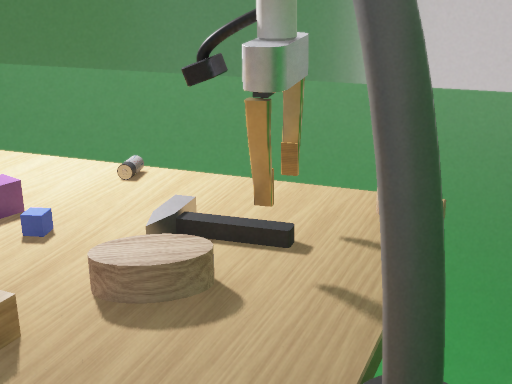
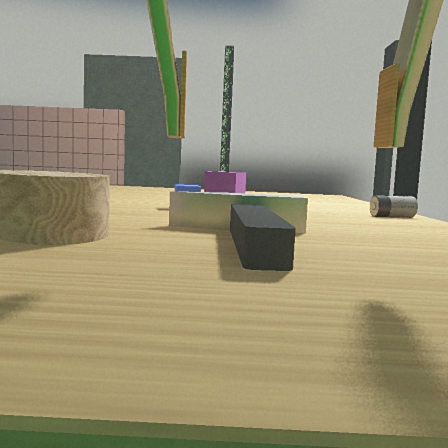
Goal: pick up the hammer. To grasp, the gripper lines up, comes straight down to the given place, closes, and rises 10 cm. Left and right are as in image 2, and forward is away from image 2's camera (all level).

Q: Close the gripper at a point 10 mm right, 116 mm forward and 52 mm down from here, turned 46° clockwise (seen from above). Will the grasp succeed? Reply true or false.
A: false
